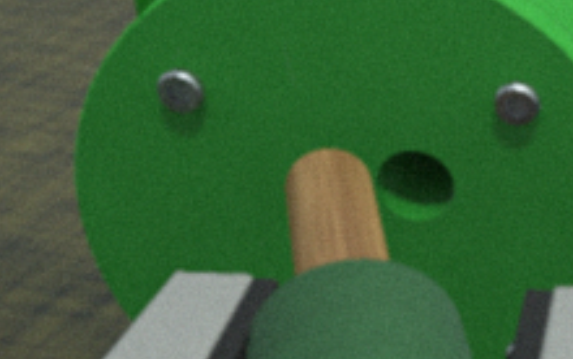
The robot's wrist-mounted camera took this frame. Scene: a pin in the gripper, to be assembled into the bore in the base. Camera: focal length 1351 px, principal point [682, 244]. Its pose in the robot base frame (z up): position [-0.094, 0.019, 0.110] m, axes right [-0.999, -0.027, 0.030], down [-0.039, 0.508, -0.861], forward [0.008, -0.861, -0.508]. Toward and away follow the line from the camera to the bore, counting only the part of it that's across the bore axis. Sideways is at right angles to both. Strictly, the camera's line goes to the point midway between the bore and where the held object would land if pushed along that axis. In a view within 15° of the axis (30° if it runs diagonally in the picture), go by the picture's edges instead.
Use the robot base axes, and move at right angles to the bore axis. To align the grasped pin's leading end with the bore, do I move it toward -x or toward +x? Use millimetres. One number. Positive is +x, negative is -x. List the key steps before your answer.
Move to the right ≈ 7.8 mm, along [-0.89, 0.00, -0.45]
Move away from the viewer ≈ 2.3 mm, along [0.45, 0.00, -0.89]
x: 7.8 × -0.89 + 2.3 × 0.45 = -5.9 mm
Final answer: -5.9
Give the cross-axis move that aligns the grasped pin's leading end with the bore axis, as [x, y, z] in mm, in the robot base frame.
[-6.0, 0.0, -5.5]
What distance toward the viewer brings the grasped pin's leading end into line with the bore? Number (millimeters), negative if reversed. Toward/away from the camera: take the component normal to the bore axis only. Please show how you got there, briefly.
Tip at [328, 184], bore at [415, 185]
Gap along the axis ≈ 10.5 mm
Pushed straight in, it lands at [354, 136]
Its miss has a component of 18.7 px toward the viewer
Scale that way ≈ 8.27 px/mm
Offset = 18.7 / 8.27 = 2.3 mm
Final answer: -2.3
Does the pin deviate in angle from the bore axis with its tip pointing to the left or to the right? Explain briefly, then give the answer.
Tip at [328, 184]
20 mm back along its center line: [346, 292]
If it were straight, that would be at [268, 295]
The difference has a component of 69.4 px to the right
At about 12.19 px/mm, that's 69.4 / 12.19 = 5.7 mm
Its rear end leans asin(5.7 / 20) = 17° that way, so its tip points to the left
Final answer: left
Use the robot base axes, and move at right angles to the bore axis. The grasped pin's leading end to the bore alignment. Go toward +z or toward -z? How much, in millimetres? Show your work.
Move to the right ≈ 7.8 mm, along [-0.89, 0.00, -0.45]
Move away from the viewer ≈ 2.3 mm, along [0.45, 0.00, -0.89]
z: 7.8 × -0.45 + 2.3 × -0.89 = -5.6 mm
Final answer: -z, 5.6 mm
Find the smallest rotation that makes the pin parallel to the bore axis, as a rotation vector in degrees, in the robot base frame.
[0, 0, -19]
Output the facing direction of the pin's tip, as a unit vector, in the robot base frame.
[0.32, -0.95, 0.00]
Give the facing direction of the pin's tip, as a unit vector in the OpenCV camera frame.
[-0.29, -0.49, 0.82]
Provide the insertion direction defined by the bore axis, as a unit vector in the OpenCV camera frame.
[0.03, -0.51, 0.86]
